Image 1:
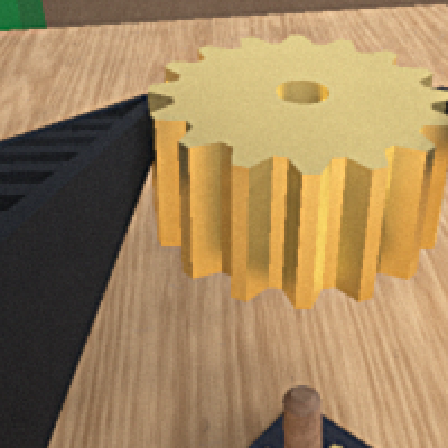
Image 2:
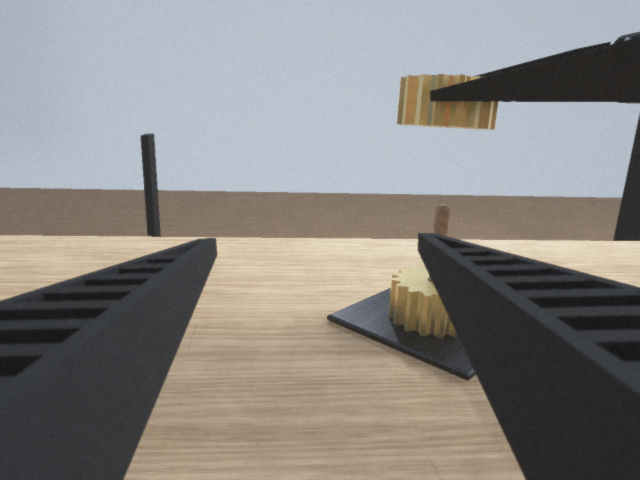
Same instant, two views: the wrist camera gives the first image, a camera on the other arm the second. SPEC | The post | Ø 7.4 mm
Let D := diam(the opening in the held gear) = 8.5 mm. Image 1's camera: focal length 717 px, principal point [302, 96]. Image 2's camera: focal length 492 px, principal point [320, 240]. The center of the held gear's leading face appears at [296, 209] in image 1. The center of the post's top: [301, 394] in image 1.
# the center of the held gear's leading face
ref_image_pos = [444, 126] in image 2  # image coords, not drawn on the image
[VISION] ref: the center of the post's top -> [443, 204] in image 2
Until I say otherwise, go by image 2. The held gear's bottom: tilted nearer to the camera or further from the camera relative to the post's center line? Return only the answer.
nearer
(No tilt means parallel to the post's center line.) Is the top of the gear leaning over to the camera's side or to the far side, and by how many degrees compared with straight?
To the far side, 4 degrees.
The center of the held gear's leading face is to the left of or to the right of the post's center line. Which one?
left
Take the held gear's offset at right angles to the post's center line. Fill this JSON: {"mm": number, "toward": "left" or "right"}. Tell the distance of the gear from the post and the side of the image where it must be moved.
{"mm": 3.3, "toward": "right"}
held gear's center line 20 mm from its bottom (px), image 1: [302, 105]
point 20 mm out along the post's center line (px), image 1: [299, 313]
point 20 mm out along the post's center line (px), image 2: [447, 166]
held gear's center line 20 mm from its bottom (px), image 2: [449, 85]
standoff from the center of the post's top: 39.8 mm
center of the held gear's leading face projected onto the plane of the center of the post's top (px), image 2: [436, 204]
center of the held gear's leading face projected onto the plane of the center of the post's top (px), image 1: [300, 380]
